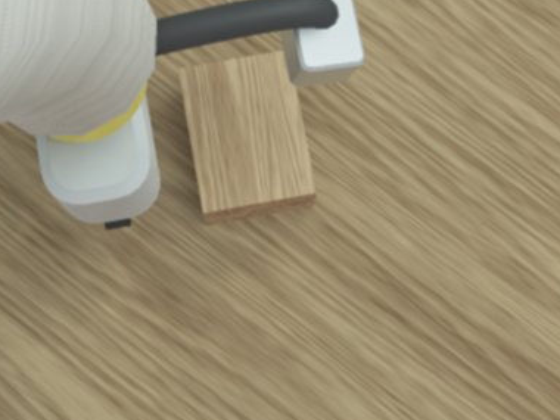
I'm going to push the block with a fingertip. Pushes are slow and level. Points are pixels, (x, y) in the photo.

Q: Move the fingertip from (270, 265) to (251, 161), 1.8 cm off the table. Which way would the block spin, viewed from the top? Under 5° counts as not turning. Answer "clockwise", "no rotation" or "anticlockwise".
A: no rotation
